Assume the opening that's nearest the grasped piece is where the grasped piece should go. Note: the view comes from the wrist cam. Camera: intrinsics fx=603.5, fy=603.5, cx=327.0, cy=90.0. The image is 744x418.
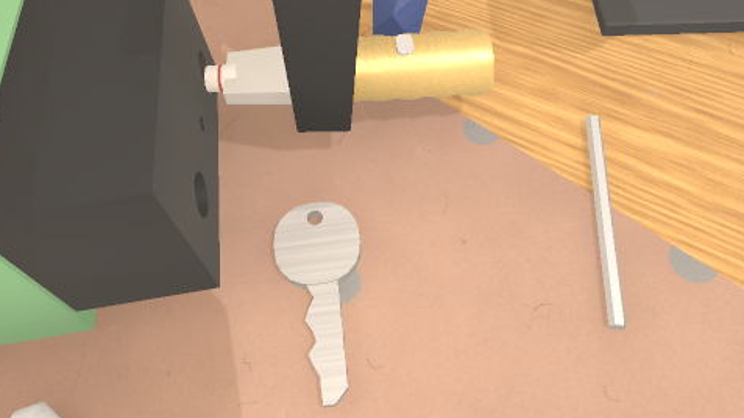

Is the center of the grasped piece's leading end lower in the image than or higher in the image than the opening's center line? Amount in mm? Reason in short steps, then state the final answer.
Leading end at (207, 79), opening at (202, 64)
Gap along the axis ≈ 0.5 mm
Pushed straight in, it lands at (206, 79)
Its miss has a component of 15.2 px down in the image
Scale that way ≈ 3.82 px/mm
Offset = 15.2 / 3.82 = 4.0 mm
Answer: 4.0 mm lower
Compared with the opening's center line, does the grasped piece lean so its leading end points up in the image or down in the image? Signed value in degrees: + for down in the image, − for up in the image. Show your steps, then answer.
Leading end at (207, 79)
50 mm back along its center line: (398, 67)
If it were straight, that would be at (395, 46)
The difference has a component of 20.5 px down in the image
At about 3.83 px/mm, that's 20.5 / 3.83 = 5.4 mm
Its tail end leans asin(5.4 / 50) = 6° that way, so its leading end points up in the image
Answer: -6
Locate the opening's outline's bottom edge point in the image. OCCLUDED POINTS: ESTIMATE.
(205, 79)
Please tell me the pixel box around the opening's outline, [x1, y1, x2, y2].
[198, 50, 206, 79]
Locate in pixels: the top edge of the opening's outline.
(199, 50)
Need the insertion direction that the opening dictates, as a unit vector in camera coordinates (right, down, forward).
[-0.99, 0.17, 0.02]
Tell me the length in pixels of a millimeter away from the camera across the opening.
0.8
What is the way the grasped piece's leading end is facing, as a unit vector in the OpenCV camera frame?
[-1.00, 0.06, 0.04]
